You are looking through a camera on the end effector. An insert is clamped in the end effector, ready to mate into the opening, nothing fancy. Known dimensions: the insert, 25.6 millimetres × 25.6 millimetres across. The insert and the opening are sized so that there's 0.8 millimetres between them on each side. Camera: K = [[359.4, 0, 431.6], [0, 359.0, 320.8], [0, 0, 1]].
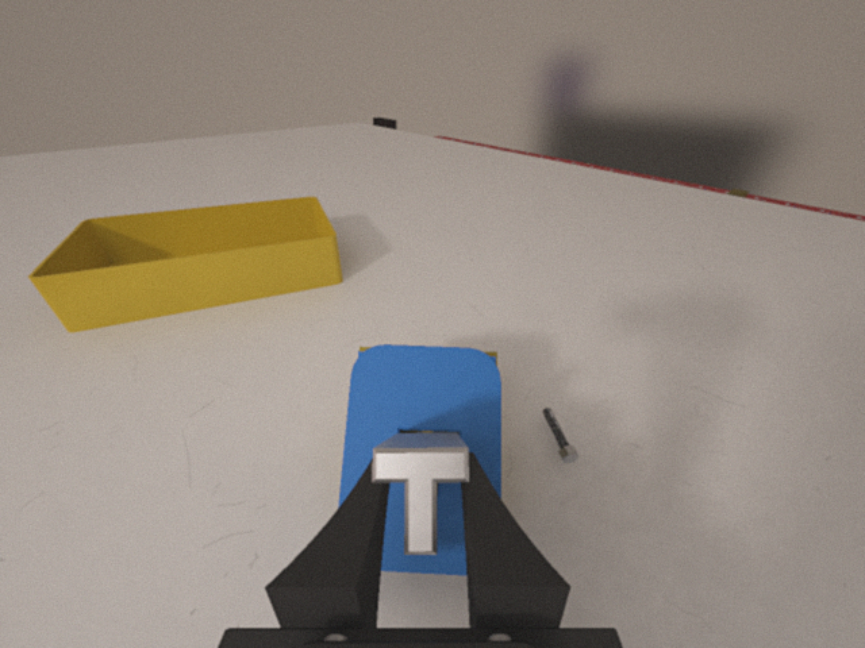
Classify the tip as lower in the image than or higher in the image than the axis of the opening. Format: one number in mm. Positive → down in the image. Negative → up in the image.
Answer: -0.4
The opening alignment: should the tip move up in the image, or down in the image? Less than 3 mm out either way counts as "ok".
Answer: ok
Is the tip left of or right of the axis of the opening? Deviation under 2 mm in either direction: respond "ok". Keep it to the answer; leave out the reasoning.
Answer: ok
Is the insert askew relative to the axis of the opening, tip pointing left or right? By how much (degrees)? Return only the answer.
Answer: 0.0°
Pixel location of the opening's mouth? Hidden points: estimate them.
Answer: (427, 462)
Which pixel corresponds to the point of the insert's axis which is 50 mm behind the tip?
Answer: (422, 490)
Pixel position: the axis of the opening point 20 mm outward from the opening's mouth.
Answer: (426, 470)
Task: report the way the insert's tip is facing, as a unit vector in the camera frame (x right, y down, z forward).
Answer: [0.01, 0.23, 0.97]
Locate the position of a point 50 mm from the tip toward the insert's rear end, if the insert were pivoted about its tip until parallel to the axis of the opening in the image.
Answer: (422, 490)
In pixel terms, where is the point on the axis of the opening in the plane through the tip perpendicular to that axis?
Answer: (427, 465)
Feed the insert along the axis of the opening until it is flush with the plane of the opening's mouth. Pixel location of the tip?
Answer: (427, 461)
